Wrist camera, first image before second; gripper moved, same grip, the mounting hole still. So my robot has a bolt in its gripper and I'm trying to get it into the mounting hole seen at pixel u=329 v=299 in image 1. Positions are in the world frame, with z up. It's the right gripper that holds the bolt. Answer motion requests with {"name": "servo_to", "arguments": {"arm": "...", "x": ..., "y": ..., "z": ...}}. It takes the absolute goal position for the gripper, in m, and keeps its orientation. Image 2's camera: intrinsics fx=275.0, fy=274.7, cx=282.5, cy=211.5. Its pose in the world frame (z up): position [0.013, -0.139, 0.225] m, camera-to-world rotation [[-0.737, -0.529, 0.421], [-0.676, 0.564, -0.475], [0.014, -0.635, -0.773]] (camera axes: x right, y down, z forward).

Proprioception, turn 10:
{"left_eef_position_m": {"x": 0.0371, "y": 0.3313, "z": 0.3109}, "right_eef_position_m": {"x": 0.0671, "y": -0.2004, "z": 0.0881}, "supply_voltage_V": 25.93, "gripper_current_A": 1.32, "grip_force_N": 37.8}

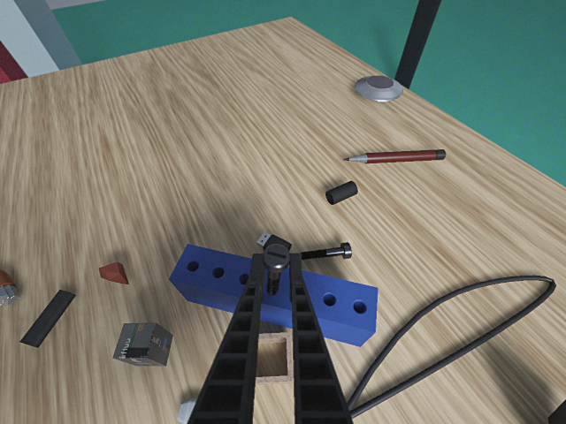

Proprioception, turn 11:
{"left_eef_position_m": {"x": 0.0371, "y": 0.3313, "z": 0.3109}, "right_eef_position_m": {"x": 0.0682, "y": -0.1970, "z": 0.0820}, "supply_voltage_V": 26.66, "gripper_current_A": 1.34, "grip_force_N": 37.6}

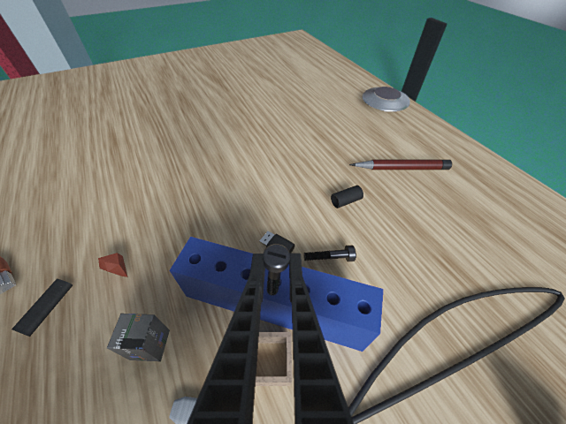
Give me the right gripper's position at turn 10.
{"x": 0.0671, "y": -0.2004, "z": 0.0881}
